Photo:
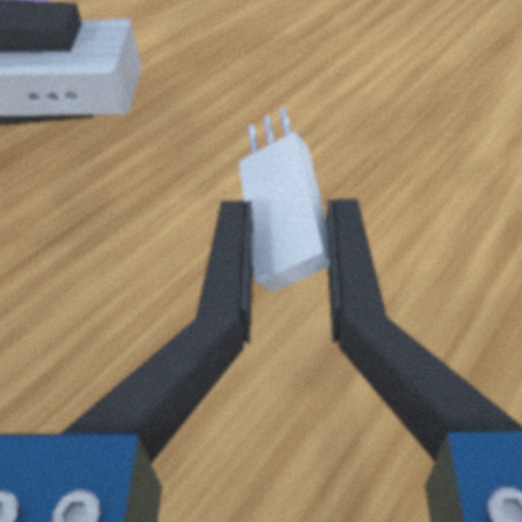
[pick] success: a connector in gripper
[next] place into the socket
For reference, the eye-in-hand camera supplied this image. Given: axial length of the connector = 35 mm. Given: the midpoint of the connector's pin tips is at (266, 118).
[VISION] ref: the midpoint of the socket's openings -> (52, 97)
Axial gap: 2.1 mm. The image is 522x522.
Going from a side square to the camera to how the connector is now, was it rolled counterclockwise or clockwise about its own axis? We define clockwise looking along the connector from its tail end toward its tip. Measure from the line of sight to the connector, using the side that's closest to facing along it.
Counterclockwise

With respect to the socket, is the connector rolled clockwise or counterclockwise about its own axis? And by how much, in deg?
Counterclockwise, 30°

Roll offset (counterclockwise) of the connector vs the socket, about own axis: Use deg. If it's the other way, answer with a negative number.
30

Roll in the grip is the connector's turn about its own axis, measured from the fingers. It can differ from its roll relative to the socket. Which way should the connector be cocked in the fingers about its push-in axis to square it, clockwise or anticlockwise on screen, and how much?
clockwise, 29°

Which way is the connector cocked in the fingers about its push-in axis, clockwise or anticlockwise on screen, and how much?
anticlockwise, 29°

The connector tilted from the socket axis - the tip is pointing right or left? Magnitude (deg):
Left, 8°

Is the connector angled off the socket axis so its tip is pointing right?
No

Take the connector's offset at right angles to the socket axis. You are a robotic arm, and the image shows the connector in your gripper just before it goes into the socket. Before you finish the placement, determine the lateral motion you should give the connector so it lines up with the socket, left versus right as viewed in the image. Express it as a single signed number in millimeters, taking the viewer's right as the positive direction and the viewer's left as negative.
-39 mm

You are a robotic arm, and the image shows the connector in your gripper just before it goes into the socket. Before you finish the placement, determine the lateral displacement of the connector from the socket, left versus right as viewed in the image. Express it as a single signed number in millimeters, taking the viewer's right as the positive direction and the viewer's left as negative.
+39 mm

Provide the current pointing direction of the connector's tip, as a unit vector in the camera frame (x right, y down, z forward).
[-0.14, -0.72, 0.68]

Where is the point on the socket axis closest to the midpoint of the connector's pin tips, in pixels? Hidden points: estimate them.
(49, 104)

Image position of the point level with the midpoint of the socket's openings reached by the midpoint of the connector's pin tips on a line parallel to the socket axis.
(266, 111)

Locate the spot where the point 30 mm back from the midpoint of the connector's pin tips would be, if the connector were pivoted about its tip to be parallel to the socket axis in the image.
(263, 246)
